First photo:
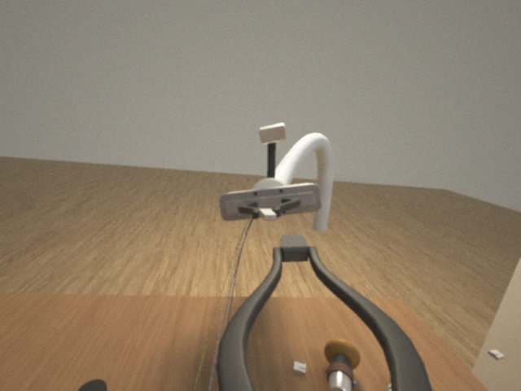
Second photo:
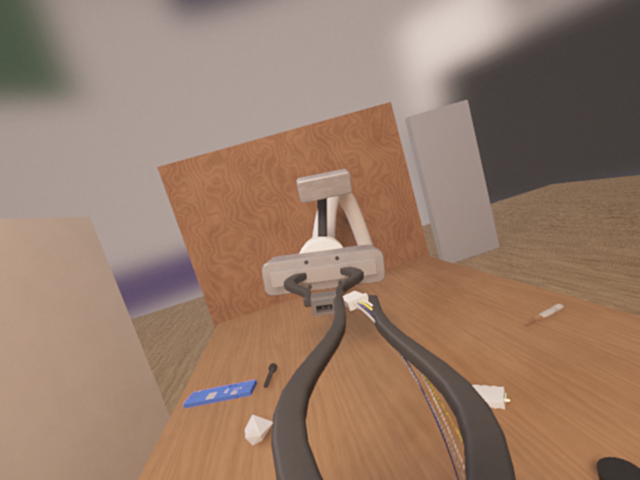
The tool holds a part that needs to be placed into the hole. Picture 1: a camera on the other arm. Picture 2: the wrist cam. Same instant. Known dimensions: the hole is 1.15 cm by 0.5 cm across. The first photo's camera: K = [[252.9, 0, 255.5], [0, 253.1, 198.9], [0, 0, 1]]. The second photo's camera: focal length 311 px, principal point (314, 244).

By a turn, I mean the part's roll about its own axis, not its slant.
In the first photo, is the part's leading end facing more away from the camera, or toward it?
Toward
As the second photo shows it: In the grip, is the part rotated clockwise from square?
No
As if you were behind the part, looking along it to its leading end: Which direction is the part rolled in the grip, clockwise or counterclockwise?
Counterclockwise
